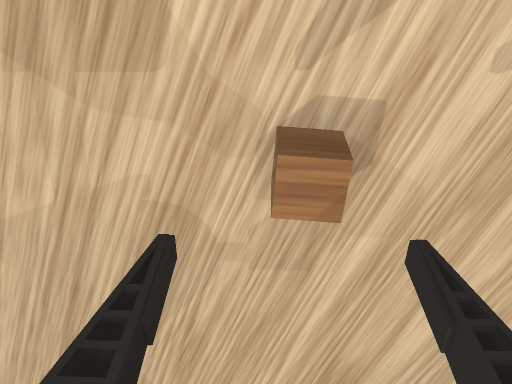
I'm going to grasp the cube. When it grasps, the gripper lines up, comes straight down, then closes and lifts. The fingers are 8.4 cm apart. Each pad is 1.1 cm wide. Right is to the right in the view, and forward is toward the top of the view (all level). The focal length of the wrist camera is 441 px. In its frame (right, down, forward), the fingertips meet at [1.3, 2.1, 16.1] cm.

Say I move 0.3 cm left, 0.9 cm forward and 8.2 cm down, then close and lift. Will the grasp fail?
Yes.
